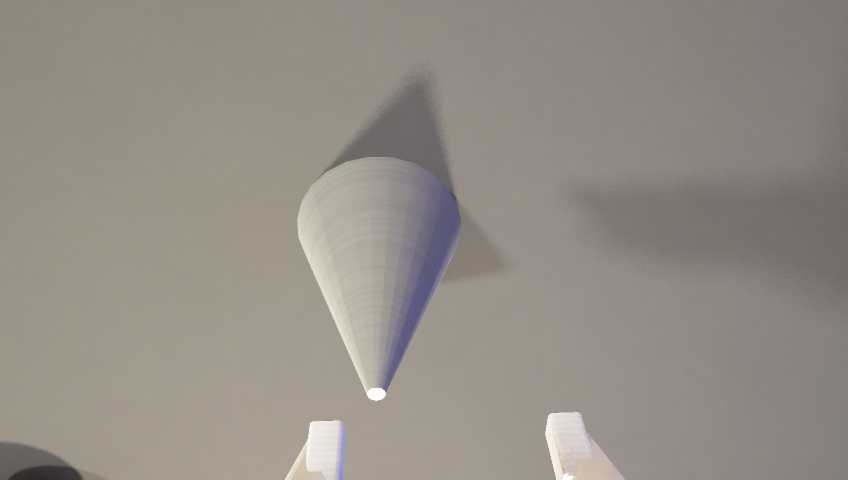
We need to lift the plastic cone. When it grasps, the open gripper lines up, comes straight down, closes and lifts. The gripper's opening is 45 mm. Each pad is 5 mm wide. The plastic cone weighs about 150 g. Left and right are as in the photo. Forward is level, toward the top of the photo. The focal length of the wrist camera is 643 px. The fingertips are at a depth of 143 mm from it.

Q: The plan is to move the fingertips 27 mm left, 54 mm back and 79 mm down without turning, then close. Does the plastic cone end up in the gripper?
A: Yes.

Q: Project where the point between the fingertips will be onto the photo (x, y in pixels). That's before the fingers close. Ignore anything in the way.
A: (355, 352)

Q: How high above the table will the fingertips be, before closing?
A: 79 mm
